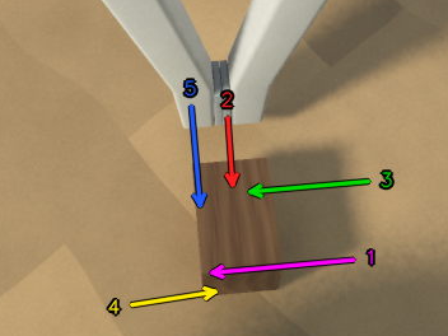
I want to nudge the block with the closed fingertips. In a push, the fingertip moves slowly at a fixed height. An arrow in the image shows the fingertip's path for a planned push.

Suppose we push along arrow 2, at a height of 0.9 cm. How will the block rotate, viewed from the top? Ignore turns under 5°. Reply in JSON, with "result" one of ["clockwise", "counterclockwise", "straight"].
{"result": "straight"}

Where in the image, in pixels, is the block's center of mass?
[235, 226]

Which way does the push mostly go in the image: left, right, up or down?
down
